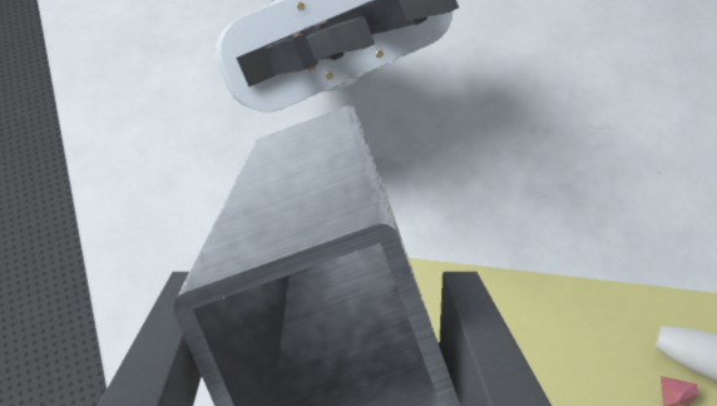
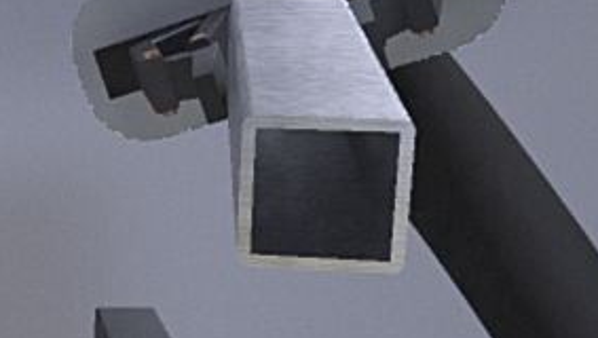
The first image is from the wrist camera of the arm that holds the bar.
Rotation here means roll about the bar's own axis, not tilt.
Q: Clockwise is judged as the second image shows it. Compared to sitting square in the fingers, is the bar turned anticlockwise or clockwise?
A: Clockwise
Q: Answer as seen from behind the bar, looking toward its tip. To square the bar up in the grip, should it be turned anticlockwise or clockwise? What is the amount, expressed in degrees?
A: 20° clockwise
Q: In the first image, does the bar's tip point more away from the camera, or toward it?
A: Away
